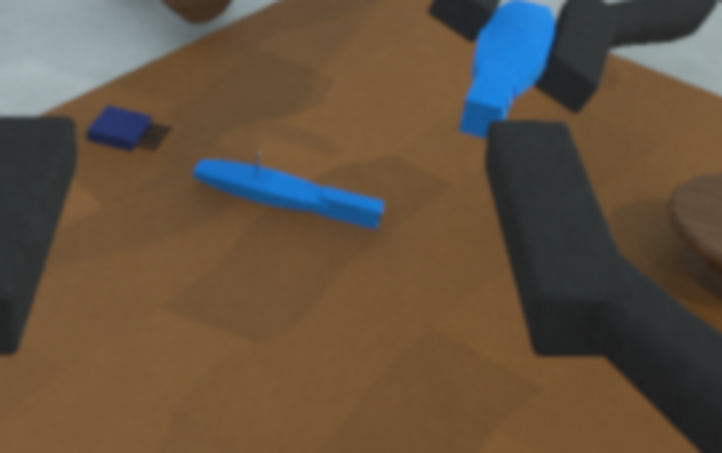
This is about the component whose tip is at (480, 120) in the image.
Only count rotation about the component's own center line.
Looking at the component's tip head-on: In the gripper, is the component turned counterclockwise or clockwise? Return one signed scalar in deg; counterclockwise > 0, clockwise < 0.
22
